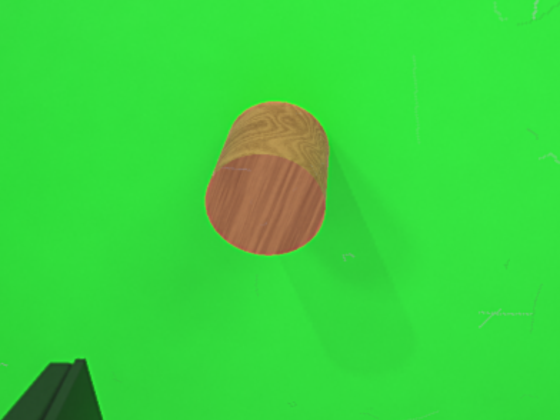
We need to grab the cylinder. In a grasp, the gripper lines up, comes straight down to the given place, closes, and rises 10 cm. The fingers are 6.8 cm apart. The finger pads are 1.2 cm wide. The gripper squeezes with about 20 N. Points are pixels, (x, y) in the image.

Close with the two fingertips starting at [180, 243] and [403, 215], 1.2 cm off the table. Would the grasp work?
No.
